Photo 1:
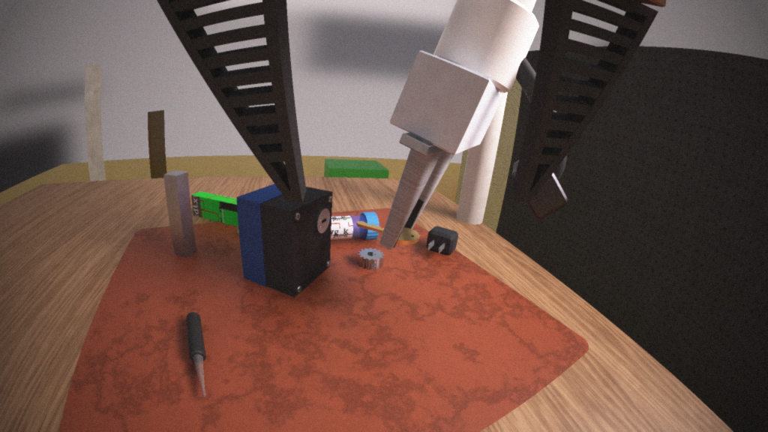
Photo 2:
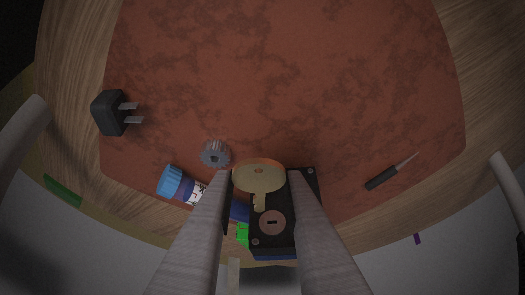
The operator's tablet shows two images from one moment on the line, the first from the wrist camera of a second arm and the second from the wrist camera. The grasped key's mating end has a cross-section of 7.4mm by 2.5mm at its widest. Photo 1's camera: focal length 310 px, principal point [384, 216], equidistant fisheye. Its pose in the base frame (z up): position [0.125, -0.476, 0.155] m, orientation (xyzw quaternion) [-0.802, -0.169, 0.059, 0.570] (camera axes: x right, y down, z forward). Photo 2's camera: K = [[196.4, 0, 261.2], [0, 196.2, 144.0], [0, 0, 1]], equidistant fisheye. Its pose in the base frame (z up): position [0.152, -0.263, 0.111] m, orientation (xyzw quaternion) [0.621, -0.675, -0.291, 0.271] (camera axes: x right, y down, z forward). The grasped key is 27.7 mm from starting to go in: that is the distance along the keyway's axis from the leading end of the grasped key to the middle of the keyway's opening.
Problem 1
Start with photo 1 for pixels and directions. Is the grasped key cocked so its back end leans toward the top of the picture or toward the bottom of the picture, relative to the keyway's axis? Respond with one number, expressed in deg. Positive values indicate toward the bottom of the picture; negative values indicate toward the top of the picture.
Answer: 2.0
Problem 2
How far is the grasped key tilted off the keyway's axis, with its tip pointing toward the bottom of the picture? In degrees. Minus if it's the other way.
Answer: -2.0
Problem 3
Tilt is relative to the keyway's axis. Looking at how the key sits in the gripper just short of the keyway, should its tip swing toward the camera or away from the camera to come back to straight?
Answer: Its tip should swing 4.7° toward the camera.
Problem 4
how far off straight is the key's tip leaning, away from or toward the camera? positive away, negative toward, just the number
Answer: +4.7°
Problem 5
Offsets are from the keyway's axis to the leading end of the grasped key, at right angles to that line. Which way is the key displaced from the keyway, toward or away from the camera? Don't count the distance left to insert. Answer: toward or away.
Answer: away
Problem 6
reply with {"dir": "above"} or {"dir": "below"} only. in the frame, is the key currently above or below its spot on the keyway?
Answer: {"dir": "above"}
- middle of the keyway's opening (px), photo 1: [323, 220]
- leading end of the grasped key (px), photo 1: [357, 223]
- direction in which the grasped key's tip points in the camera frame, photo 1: [-0.90, -0.23, 0.37]
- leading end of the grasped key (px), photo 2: [259, 210]
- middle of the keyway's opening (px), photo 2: [272, 222]
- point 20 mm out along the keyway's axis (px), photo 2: [271, 212]
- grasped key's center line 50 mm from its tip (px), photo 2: [258, 167]
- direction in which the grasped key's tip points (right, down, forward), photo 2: [-0.01, 0.68, 0.73]
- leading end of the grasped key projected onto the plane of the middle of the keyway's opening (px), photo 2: [262, 224]
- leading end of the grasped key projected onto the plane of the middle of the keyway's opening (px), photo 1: [328, 216]
